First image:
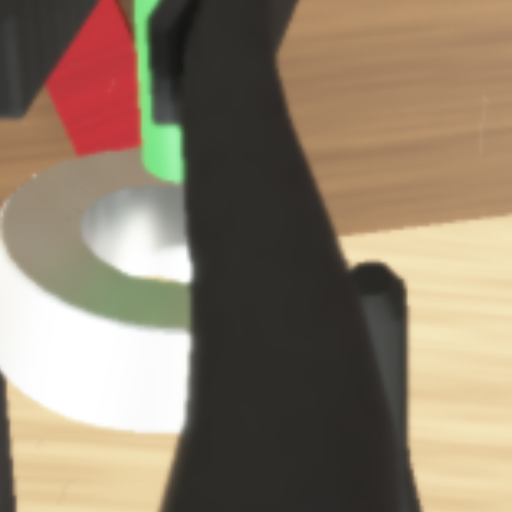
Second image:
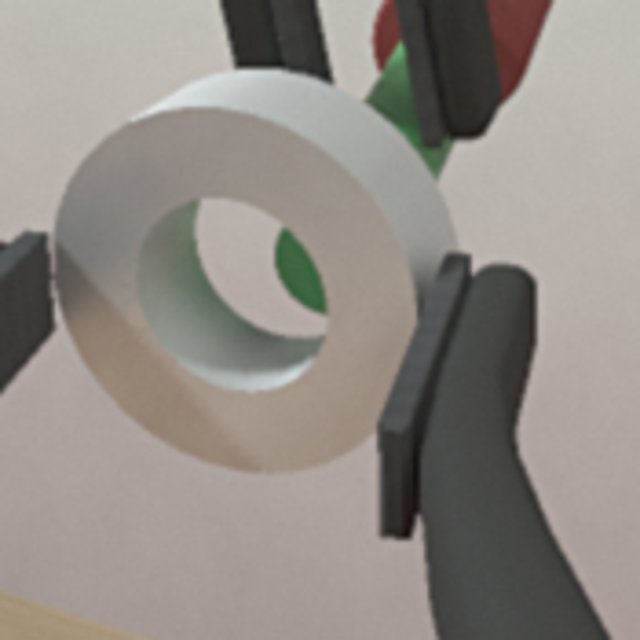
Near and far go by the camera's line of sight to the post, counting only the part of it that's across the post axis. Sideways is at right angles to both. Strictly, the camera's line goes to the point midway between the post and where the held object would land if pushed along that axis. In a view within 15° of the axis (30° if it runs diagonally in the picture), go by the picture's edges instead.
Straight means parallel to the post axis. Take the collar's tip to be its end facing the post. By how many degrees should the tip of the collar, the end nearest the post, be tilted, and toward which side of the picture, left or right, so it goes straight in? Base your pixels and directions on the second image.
9° to the left
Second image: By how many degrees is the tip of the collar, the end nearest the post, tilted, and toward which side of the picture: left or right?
9° to the right
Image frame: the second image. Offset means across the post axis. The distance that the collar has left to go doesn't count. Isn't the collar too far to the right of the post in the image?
No
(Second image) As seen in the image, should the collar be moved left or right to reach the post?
Right
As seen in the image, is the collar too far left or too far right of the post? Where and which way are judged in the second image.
Too far left
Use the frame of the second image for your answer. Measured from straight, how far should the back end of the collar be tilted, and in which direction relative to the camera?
7°, toward the camera
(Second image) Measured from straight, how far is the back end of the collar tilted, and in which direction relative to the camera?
7°, away from the camera
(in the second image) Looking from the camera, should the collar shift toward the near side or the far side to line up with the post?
Far side
